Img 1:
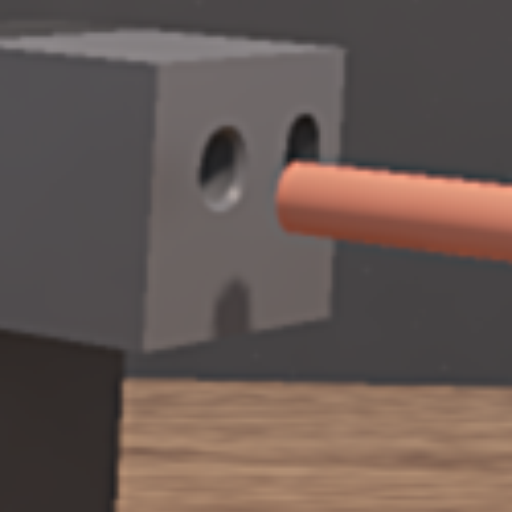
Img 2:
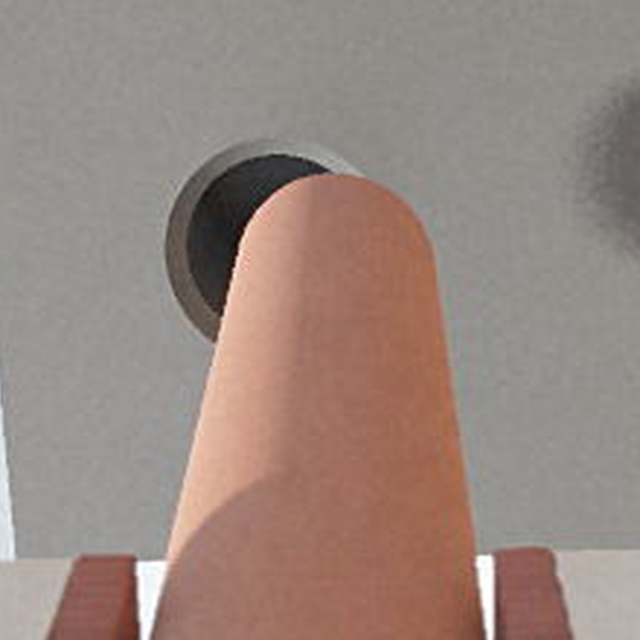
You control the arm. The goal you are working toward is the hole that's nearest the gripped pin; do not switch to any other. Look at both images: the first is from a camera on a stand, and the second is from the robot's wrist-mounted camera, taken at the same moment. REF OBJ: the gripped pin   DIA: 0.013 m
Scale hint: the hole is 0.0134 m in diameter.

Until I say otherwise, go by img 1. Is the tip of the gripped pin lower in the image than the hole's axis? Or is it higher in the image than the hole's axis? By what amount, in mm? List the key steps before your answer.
Tip at (293, 198), hole at (223, 168)
Gap along the axis ≈ 14.0 mm
Pushed straight in, it lands at (228, 190)
Its miss has a component of 20.7 px toward the bottom of the picture
Scale that way ≈ 5.34 px/mm
Offset = 20.7 / 5.34 = 3.9 mm
So: 3.9 mm lower
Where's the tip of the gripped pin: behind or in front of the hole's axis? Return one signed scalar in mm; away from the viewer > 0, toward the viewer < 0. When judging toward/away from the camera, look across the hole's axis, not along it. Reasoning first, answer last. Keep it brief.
Img 1: tip at (293, 198), hole at (223, 168)
Img 2: tip at (336, 274), hole at (279, 254)
Let g be the gap along the axis, d the offset away from img 1's camera, and s the offset downward in img 1
s ≈ 3.9 mm
In img 1 it looks 13.3 mm out along the axis: 0.85 g + 0.53 d = 13.3
In img 2 it looks 0.8 mm out along the axis: 0.25 g - 0.97 d - 0.02 s = 0.8
Solving: g = 14.0 mm, d = 2.7 mm
So: 2.7
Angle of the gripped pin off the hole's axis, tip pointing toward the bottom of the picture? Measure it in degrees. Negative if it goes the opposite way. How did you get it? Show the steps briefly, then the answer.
Tip at (293, 198)
30 mm back along its center line: (444, 216)
If it were straight, that would be at (441, 217)
The difference has a component of 1.1 px toward the top of the picture
At about 5.6 px/mm, that's 1.1 / 5.6 = 0.2 mm
Its tail end leans asin(0.2 / 30) = 0° that way
So: 0
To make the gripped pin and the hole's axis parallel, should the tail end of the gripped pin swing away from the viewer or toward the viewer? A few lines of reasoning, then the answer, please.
If it were straight, the gripped pin would be seen about 59° from end-on
It's seen about 62° from end-on
Its tail end leans 62 - 59 = 3° away from the viewer, so its tip points toward the viewer
So: Toward
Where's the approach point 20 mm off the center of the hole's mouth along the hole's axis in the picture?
(317, 180)
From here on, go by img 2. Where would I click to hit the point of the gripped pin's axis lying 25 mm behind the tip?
(332, 372)
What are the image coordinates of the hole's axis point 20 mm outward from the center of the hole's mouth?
(269, 334)
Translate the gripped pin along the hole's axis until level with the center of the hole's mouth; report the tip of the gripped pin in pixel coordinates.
(337, 222)
